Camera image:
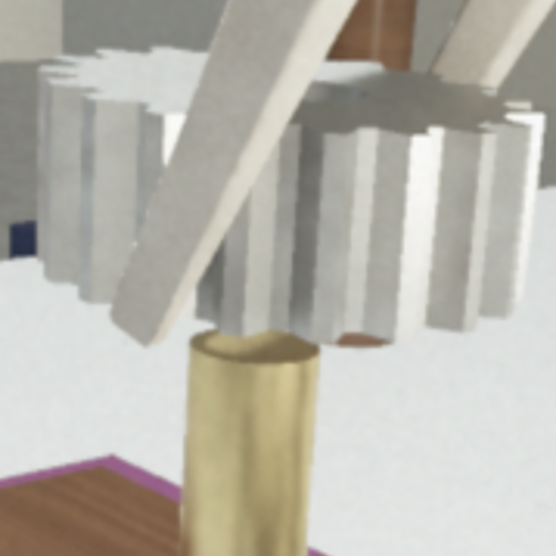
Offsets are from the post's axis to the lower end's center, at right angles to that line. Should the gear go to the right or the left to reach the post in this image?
The left

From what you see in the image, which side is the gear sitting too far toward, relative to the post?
The right

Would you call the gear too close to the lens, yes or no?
Yes
